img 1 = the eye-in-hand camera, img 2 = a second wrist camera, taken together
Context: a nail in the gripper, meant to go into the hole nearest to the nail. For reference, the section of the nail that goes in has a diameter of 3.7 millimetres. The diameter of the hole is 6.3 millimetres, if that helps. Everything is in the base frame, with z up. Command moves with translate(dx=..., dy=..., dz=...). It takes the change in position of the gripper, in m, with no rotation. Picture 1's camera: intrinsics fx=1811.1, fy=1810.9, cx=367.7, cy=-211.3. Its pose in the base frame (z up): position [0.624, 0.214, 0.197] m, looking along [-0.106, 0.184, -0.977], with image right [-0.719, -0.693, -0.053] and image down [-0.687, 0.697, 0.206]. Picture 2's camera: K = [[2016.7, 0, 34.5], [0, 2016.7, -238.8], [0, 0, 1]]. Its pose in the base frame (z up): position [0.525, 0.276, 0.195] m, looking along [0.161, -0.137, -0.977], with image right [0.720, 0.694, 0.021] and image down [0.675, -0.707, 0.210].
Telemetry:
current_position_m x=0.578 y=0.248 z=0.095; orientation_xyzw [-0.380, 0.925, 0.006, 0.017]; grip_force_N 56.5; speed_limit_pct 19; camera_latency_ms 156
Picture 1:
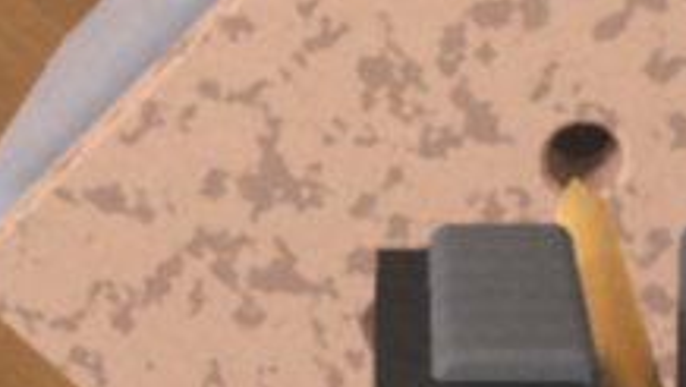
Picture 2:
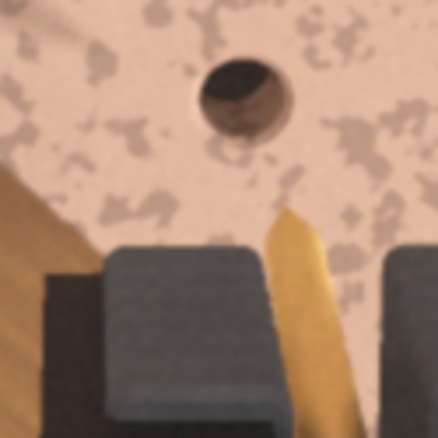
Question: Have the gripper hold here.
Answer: translate(dx=0.000, dy=0.000, dz=0.000)
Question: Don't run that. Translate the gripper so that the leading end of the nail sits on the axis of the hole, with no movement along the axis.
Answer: translate(dx=-0.003, dy=0.001, dz=0.000)
